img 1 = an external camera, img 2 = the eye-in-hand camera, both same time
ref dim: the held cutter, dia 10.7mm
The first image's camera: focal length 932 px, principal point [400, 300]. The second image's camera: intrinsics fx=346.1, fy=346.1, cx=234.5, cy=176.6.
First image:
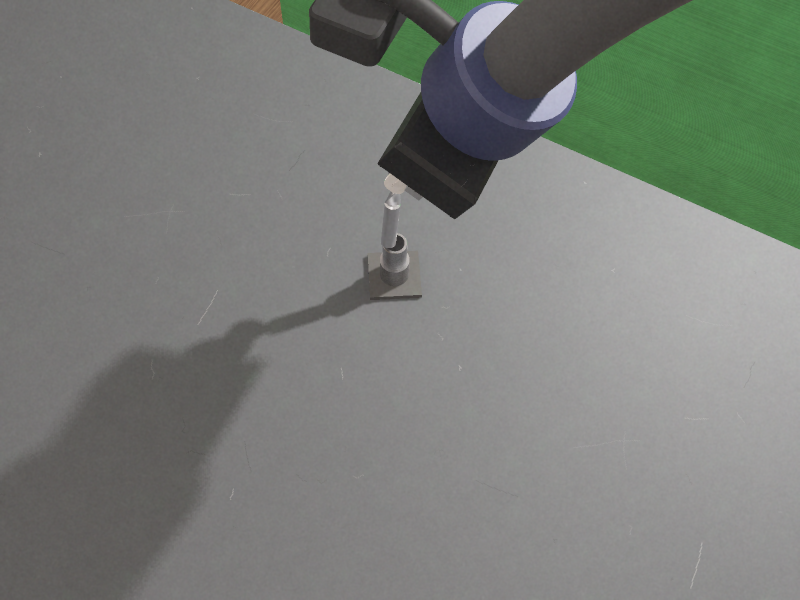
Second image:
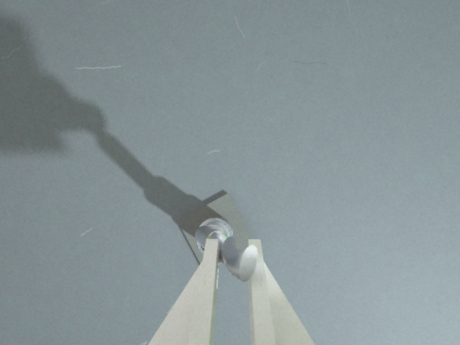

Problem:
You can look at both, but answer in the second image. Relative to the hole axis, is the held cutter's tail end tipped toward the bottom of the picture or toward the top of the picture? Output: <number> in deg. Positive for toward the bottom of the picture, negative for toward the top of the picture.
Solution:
-1

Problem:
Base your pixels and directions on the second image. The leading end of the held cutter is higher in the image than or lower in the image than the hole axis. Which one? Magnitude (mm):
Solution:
higher, 3.4 mm

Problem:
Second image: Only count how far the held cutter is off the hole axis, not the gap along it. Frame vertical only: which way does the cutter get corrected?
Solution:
Toward the bottom

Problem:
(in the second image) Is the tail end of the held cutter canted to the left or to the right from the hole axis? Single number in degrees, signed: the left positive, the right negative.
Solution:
-13

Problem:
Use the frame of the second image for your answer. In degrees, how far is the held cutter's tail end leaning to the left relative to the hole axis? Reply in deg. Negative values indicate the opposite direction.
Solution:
-13

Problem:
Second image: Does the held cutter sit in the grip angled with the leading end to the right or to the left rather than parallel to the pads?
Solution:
left
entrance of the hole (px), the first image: [394, 243]
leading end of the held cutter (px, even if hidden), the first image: [388, 243]
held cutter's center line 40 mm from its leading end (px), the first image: [392, 202]
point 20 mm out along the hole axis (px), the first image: [395, 227]
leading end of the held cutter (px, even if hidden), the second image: [204, 235]
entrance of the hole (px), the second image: [212, 241]
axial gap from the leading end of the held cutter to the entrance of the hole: 2.3 mm
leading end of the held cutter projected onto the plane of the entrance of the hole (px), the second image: [205, 234]
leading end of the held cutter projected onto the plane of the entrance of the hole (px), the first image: [388, 245]

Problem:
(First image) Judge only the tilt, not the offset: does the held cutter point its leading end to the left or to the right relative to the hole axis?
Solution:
left

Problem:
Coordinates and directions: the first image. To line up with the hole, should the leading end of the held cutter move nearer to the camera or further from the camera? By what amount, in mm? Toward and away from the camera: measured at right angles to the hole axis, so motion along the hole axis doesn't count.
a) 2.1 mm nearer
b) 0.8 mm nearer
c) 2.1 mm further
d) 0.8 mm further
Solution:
c

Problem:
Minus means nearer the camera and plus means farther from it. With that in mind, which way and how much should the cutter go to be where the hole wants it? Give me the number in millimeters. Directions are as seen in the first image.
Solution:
+2.1 mm

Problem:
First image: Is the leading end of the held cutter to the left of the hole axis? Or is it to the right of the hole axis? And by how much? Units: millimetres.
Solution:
left, 4.7 mm

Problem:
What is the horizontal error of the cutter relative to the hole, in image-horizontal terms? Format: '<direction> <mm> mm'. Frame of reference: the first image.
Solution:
left 4.7 mm
